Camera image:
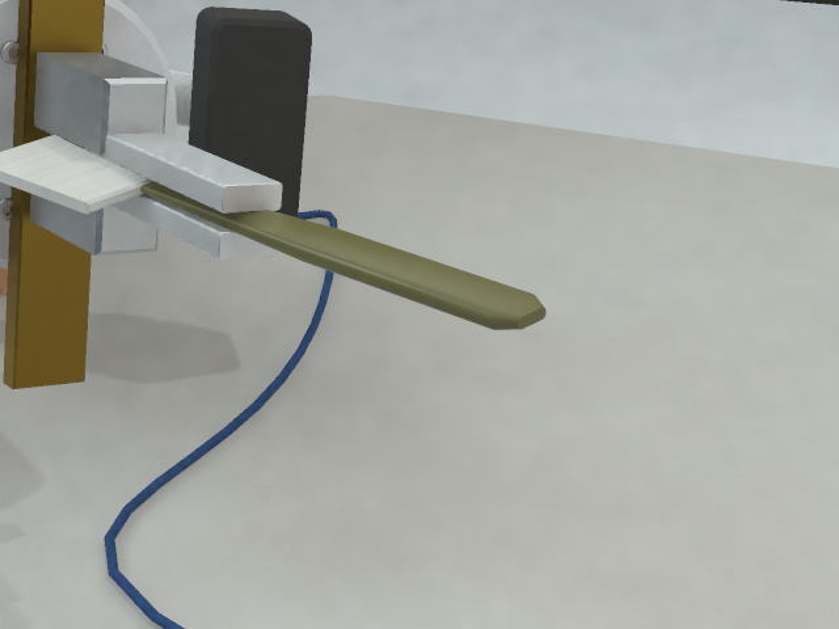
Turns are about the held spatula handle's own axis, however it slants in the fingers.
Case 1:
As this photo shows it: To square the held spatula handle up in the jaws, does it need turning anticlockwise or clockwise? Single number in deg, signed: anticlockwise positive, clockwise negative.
-13
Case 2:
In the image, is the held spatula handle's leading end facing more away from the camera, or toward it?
toward
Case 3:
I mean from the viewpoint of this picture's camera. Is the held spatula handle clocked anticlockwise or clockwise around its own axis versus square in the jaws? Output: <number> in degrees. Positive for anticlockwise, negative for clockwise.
13
